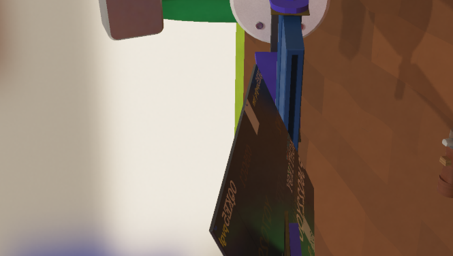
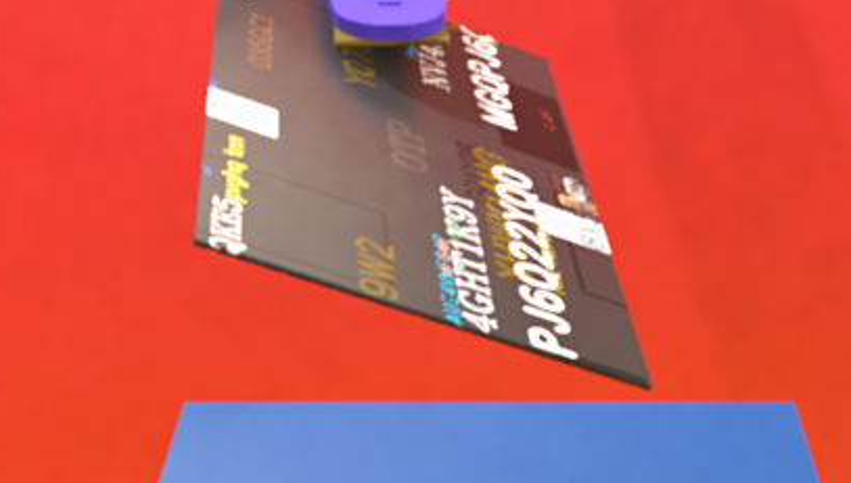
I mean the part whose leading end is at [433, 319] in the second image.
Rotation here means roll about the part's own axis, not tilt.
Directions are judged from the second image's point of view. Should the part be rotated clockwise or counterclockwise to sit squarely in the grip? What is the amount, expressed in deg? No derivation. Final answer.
Counterclockwise, 23°
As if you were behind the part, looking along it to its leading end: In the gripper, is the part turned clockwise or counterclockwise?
Counterclockwise
